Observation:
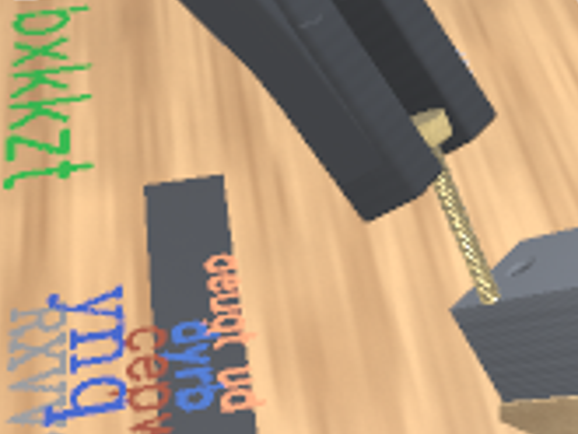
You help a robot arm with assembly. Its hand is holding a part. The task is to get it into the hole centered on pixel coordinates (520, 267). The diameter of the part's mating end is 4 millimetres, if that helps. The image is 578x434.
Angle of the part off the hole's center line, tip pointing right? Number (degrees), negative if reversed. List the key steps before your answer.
Tip at [491, 300]
30 mm back along its center line: [425, 140]
If it were straight, that would be at [406, 148]
The difference has a component of 20.6 px right
At about 5.9 px/mm, that's 20.6 / 5.9 = 3.5 mm
Its rear end leans asin(3.5 / 30) = 7° that way, so its tip points left
Final answer: -7
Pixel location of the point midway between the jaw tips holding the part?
[432, 168]
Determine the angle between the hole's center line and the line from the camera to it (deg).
73
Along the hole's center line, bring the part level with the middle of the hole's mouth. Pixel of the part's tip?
[494, 306]
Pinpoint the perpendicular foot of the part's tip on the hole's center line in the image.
[517, 261]
